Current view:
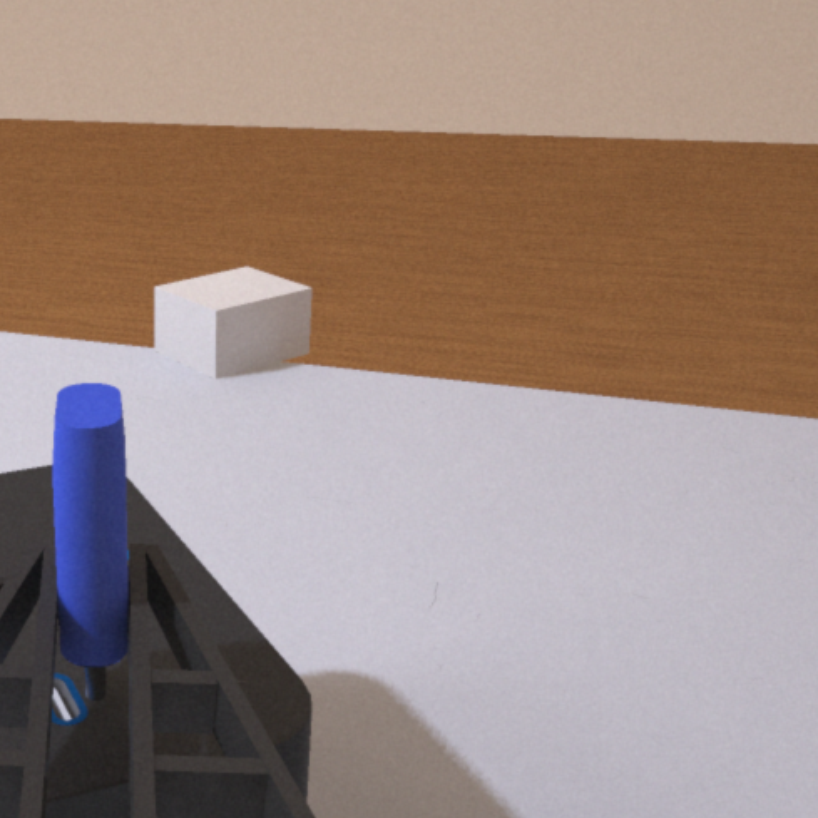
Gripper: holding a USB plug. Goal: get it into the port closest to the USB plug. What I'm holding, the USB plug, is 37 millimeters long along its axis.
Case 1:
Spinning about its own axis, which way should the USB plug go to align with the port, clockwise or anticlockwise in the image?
It should go anticlockwise.

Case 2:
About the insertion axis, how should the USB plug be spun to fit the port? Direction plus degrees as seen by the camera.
CCW 20°

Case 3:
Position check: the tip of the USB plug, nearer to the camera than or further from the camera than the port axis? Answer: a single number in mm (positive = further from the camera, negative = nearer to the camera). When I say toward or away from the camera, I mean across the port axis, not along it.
+1

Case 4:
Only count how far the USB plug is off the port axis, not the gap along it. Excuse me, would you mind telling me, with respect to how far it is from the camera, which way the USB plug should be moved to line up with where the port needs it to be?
Nearer the camera
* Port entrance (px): (60, 698)
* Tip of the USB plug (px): (96, 681)
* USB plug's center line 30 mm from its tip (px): (90, 464)
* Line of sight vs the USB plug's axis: 54°
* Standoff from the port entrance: 1 mm
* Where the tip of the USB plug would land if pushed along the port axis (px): (96, 690)
